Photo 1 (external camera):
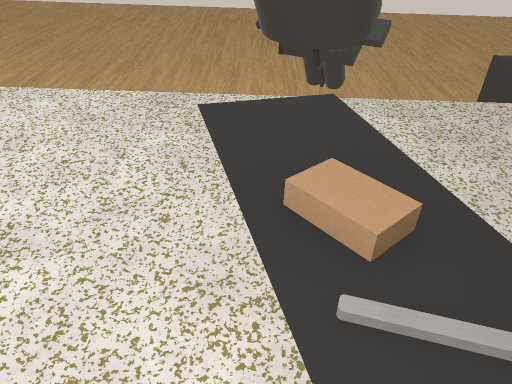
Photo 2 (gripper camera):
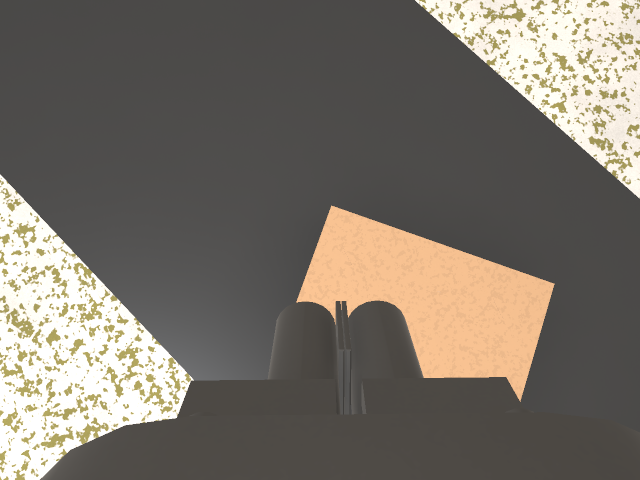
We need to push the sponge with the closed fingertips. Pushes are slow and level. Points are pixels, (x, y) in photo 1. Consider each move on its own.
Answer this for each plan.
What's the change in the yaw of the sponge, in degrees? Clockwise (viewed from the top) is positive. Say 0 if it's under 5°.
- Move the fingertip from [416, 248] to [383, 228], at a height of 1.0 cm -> 0
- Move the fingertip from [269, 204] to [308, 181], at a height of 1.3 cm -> 30
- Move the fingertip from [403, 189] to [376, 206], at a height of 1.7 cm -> 25
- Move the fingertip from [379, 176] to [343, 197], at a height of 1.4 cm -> -23
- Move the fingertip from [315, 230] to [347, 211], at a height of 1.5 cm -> -18
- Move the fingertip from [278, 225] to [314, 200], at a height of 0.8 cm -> 21
